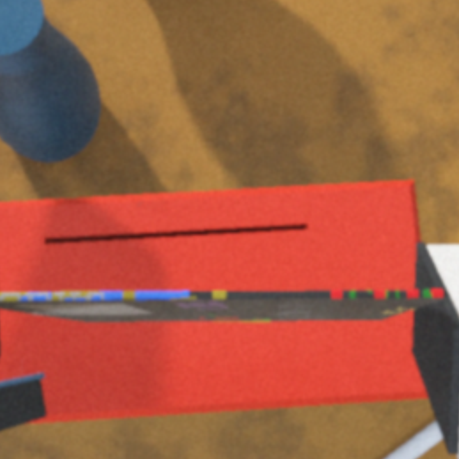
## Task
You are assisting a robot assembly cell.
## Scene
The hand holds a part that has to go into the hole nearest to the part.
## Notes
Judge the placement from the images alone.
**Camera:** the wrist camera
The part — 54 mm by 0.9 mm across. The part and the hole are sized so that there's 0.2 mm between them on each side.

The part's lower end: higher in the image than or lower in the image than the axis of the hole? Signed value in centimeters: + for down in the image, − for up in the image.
1.77
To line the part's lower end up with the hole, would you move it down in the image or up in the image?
up
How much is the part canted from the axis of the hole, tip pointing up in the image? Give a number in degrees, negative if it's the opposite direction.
0.4
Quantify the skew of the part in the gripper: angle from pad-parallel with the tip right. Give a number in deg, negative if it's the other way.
4.1
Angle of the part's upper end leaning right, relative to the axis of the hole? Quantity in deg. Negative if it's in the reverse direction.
-5.8
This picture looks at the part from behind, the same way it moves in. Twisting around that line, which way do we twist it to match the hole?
Counterclockwise.
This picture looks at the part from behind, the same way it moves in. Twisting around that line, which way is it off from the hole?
Clockwise.
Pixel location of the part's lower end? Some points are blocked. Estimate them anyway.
[232, 319]
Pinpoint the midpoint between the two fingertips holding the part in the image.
[206, 298]
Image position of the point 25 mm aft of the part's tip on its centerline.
[224, 314]
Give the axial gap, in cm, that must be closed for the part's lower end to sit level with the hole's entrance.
Hard to tell when looking along the axis: about 1.50 to 3.90 cm. A side view would settle it.
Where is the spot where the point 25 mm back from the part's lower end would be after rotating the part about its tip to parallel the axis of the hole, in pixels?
[240, 313]
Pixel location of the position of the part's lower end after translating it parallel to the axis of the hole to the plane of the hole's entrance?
[226, 323]
